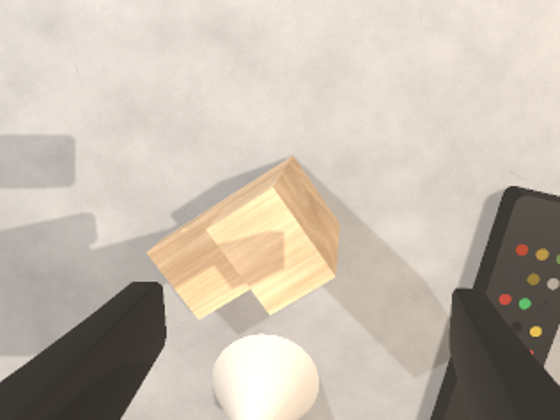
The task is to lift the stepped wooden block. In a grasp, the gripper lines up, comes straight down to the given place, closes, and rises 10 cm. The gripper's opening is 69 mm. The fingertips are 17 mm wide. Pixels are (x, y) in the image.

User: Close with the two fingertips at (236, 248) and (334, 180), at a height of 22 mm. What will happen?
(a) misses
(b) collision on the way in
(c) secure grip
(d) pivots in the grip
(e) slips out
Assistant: c
